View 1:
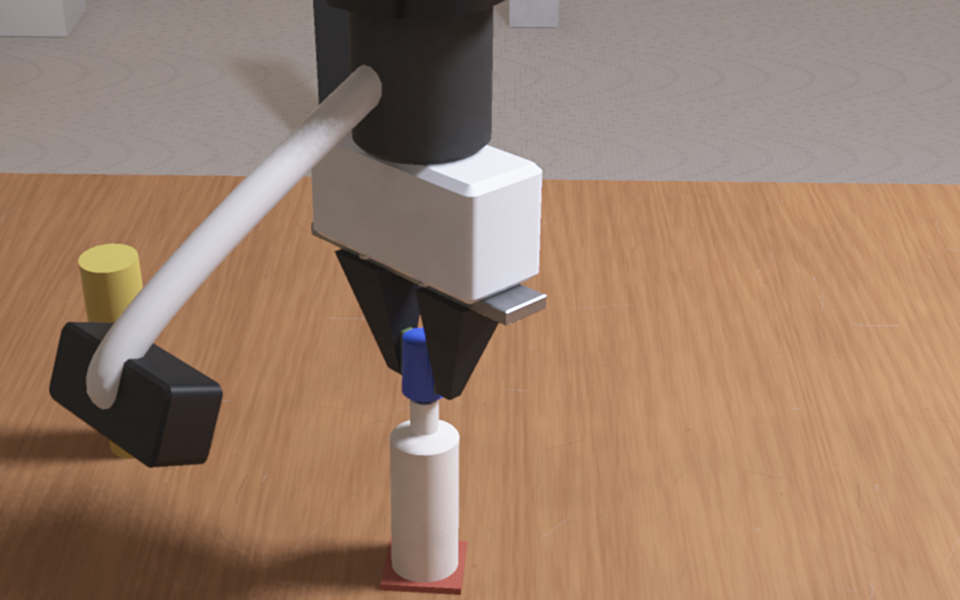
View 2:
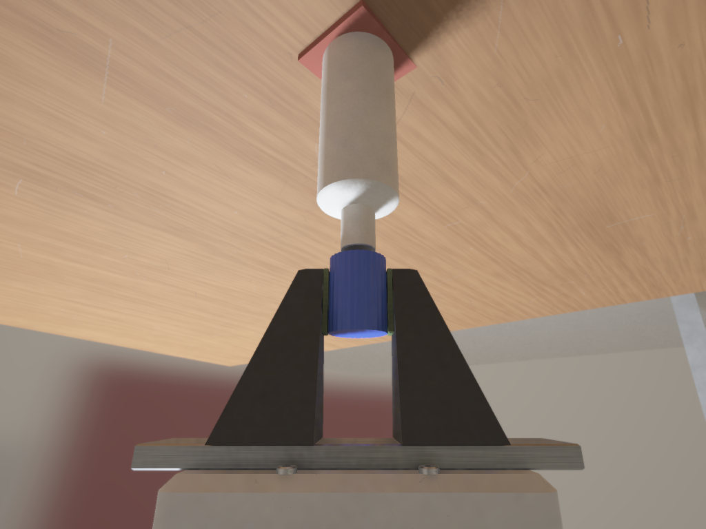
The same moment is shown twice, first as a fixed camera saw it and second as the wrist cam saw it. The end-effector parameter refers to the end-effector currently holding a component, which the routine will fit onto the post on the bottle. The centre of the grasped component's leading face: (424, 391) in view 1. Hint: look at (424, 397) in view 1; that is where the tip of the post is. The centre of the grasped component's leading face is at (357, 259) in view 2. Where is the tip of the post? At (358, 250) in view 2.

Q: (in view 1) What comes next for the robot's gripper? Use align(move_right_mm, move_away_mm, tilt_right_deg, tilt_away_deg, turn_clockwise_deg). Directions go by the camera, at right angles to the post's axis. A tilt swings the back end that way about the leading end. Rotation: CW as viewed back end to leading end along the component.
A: align(-0.1, 0.0, -1, -1, 0)
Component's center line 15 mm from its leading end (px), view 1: (424, 358)
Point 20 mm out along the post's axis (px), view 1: (423, 354)
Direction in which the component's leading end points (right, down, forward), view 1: [-0.03, 0.91, 0.42]
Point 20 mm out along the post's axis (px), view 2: (358, 309)
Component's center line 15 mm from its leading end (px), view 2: (357, 304)
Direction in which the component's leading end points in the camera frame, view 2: [0.00, -0.95, 0.32]
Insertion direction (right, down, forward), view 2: [0.00, -0.94, 0.34]
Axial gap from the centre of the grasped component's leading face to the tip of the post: 0.003 m
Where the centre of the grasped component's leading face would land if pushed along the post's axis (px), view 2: (357, 250)
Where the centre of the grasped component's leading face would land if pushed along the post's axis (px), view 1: (424, 397)
